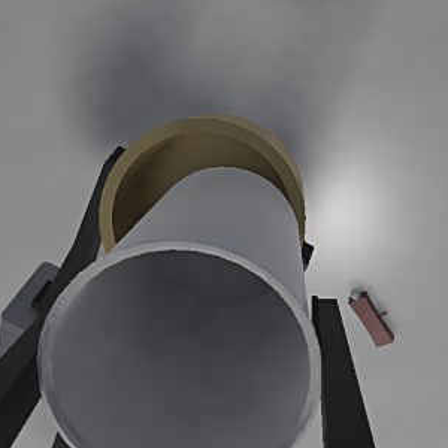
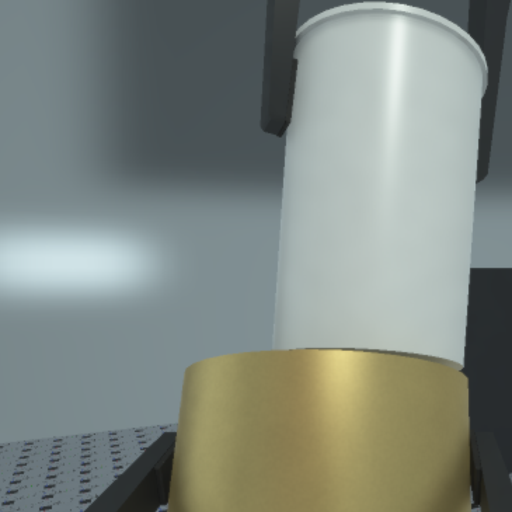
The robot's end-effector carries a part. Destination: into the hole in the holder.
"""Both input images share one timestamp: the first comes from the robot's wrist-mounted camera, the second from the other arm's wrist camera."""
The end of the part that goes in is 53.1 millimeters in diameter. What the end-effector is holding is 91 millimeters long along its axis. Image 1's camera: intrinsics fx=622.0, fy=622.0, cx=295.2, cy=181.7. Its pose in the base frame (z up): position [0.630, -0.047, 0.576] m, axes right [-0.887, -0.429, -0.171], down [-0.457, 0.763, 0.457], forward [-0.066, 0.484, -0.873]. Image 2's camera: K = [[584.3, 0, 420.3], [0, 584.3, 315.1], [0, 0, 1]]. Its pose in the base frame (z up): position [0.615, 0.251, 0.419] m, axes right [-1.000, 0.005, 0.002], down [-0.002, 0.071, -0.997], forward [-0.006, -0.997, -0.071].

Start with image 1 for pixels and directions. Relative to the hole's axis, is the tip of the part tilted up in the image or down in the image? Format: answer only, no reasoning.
up

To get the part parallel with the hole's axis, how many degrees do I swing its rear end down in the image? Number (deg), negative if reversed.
-5.7

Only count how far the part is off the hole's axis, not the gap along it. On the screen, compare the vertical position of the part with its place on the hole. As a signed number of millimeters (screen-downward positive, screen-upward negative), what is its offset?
+5.0 mm

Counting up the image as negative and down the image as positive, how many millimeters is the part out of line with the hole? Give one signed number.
+5.0 mm

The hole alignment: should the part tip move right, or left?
left

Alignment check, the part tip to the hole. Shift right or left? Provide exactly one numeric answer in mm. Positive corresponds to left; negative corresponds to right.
9.1
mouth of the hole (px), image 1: [202, 221]
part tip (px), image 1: [225, 238]
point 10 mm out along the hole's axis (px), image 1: [198, 227]
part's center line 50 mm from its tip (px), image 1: [206, 296]
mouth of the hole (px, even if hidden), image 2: [331, 382]
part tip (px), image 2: [368, 363]
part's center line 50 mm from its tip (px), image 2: [379, 197]
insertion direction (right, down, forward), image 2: [0.00, 0.95, -0.30]
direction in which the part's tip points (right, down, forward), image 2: [-0.05, 0.98, -0.22]
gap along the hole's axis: 5.5 mm
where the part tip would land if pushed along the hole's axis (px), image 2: [368, 382]
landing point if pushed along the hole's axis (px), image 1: [227, 235]
